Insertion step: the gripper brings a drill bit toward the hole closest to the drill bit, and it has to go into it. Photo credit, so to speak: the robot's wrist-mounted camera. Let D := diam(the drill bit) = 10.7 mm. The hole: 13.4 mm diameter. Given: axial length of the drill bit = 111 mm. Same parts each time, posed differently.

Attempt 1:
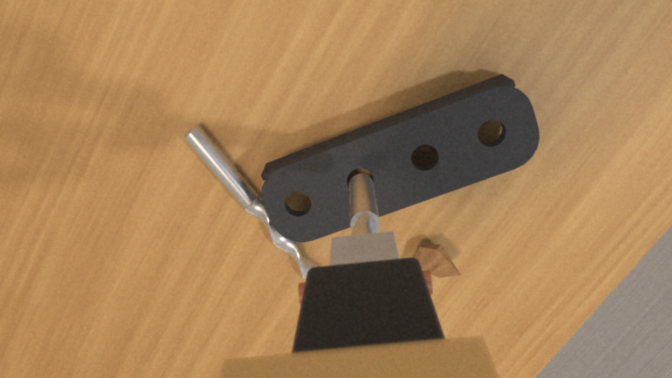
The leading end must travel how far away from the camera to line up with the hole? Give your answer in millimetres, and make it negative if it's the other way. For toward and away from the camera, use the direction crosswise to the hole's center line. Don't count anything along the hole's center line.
7.6

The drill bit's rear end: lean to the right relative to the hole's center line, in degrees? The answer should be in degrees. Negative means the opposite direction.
0

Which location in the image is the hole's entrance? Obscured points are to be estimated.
(360, 181)

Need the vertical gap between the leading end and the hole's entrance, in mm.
26.1 mm

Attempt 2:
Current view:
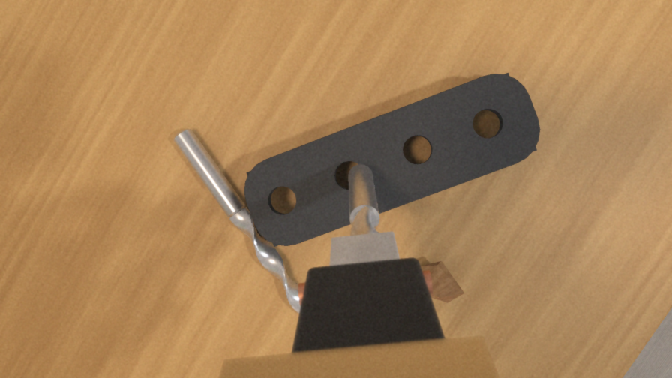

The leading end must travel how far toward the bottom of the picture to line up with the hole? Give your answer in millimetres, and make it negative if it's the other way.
0.2

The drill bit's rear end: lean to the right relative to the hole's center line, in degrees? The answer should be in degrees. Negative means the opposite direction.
4

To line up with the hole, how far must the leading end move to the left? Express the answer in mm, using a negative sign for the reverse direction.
5.7

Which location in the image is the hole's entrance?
(349, 175)

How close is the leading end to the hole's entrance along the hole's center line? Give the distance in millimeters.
Hard to tell from nearly end-on: roughly 4 to 31 mm. A side view would help.

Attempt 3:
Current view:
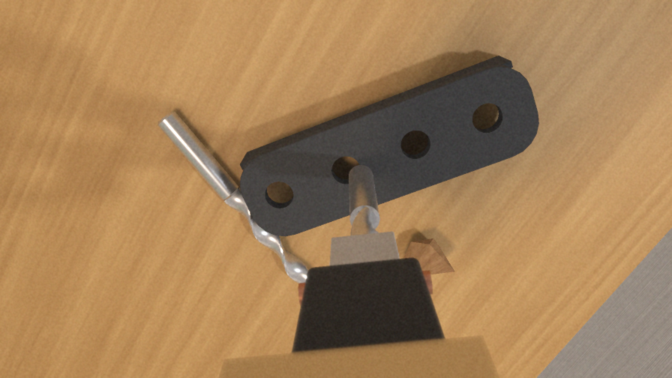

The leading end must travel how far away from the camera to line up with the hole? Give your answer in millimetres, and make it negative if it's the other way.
0.2

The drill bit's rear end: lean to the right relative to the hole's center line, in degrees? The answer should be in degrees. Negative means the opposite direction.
0

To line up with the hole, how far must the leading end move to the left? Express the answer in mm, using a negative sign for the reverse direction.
6.4

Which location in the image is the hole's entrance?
(346, 170)

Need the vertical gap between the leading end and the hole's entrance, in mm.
9.5 mm

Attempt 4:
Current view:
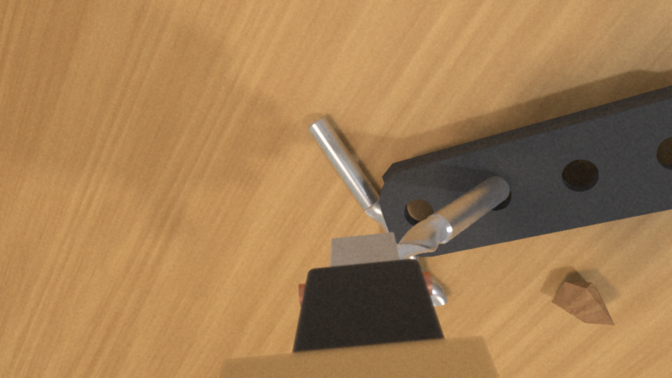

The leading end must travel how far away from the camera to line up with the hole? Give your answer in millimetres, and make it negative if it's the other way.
4.9

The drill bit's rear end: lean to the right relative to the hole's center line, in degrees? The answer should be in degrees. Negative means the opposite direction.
-20

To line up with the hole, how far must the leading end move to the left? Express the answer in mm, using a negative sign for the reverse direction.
0.7

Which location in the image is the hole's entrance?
(494, 195)

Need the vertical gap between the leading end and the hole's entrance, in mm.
3.9 mm

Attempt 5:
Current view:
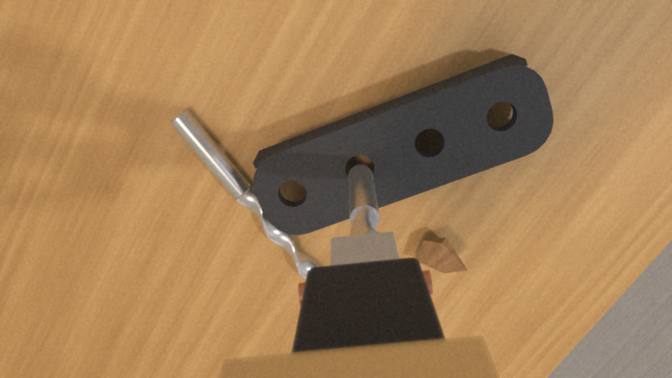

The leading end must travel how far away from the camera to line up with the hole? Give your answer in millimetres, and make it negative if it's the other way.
0.0

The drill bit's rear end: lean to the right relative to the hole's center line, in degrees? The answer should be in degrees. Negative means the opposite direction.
0

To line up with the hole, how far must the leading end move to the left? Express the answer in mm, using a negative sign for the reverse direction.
0.0

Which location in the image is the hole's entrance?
(359, 168)

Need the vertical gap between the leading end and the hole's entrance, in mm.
9.3 mm
